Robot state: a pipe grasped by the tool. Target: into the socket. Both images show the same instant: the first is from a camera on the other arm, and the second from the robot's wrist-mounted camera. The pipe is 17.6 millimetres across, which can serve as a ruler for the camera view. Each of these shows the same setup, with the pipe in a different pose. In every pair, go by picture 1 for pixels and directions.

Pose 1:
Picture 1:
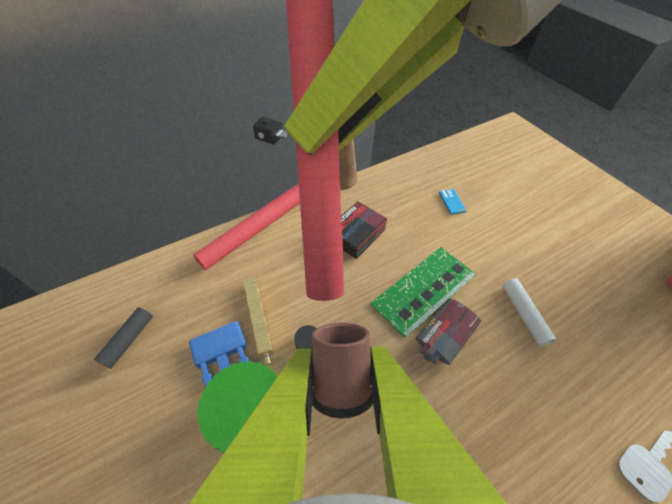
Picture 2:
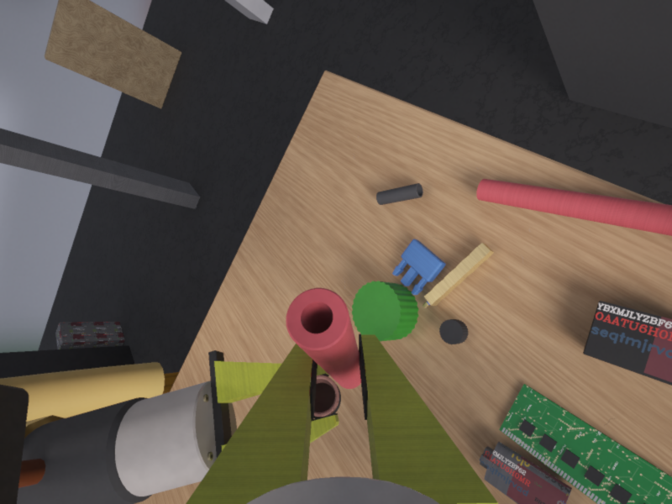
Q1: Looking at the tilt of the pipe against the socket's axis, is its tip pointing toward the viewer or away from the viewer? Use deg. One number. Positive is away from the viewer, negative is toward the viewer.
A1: 5

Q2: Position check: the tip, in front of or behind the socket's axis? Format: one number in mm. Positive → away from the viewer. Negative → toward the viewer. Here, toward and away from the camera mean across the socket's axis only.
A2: 20.7

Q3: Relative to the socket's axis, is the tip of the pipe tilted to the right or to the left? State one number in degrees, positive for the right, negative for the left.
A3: 1
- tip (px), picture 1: (325, 293)
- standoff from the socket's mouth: 10.9 mm

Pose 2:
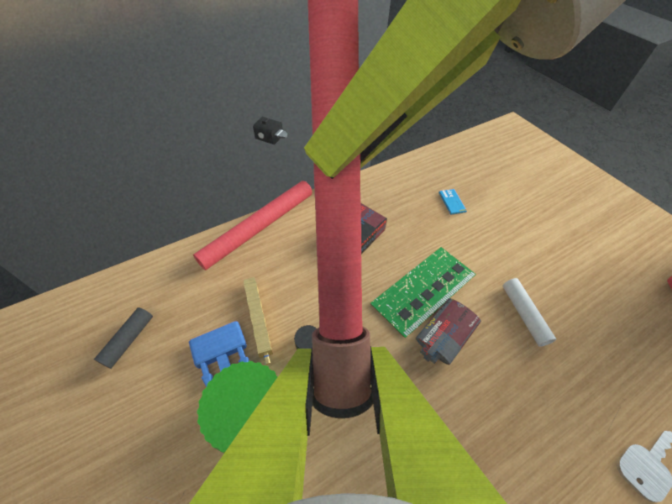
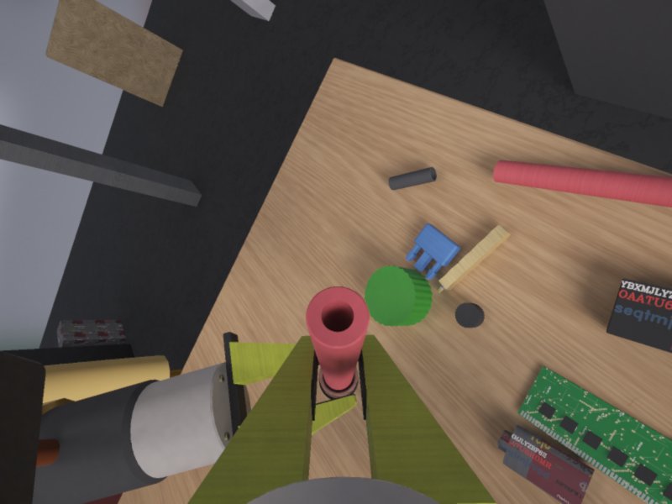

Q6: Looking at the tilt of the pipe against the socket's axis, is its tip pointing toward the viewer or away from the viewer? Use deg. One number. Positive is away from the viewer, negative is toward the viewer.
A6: 0

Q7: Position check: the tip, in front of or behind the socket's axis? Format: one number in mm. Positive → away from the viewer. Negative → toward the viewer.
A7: 0.0

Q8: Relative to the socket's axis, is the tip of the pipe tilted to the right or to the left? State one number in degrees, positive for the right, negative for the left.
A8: 0
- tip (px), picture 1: (340, 330)
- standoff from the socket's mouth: 1.0 mm
